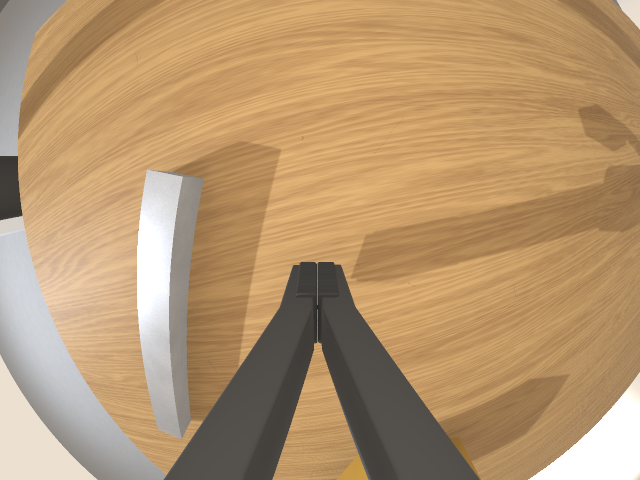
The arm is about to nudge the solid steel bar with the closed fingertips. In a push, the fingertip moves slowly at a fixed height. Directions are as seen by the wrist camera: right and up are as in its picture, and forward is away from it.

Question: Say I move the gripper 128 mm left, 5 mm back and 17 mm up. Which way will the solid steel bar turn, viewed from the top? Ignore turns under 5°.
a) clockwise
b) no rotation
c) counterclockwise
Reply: c
